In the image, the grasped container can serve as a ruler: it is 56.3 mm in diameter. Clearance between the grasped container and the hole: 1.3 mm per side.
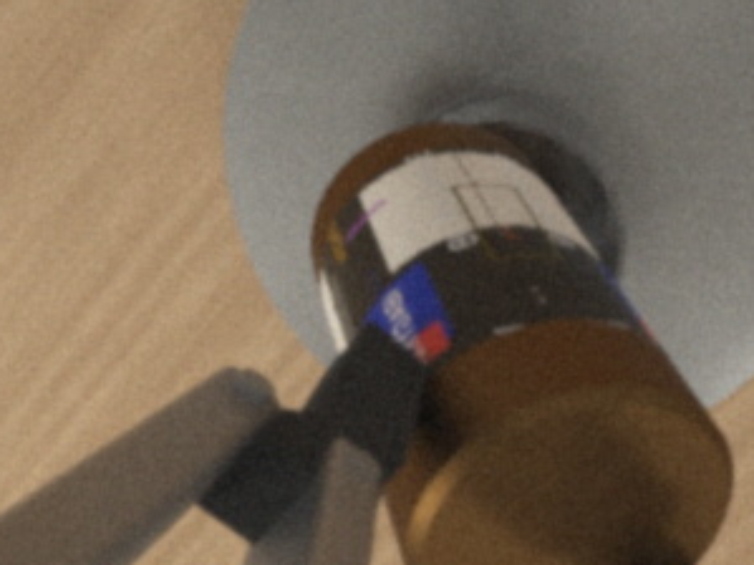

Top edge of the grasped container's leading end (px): (434, 127)

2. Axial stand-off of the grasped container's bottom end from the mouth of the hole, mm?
Unclear when looking along the axis: roughly 12 to 40 mm. A look from the side would help.
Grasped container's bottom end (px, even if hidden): (431, 235)

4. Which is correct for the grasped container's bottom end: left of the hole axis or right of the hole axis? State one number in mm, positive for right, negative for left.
-15.9

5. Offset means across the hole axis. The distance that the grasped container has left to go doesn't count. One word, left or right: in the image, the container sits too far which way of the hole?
left

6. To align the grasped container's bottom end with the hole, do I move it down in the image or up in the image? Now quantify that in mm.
Down, 7.7 mm

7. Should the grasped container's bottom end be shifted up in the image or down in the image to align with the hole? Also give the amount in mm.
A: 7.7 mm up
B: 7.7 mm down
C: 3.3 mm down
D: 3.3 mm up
B
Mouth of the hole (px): (502, 248)

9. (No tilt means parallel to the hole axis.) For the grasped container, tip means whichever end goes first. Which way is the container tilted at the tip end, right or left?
Left

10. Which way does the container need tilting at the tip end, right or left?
Right
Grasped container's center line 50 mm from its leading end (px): (491, 355)
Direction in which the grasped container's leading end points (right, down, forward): [-0.31, -0.60, 0.74]
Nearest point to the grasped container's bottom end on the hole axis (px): (501, 267)

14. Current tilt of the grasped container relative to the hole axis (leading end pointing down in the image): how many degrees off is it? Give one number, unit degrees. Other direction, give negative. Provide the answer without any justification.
-15

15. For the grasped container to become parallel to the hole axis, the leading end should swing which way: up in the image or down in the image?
Down
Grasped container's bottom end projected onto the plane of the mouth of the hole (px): (437, 218)
